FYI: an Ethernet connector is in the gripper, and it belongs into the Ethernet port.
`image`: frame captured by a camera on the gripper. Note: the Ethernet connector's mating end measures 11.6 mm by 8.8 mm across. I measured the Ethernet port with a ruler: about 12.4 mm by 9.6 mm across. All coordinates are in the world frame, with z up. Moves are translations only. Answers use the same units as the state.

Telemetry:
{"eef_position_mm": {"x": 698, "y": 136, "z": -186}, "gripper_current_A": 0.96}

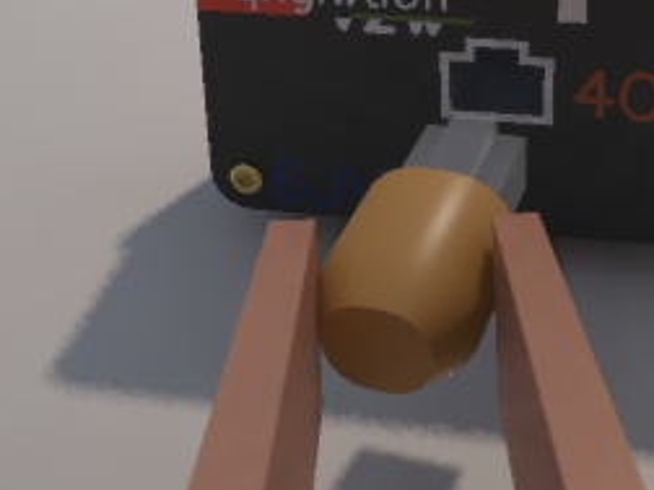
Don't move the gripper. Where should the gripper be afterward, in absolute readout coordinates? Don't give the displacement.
{"x": 698, "y": 136, "z": -186}
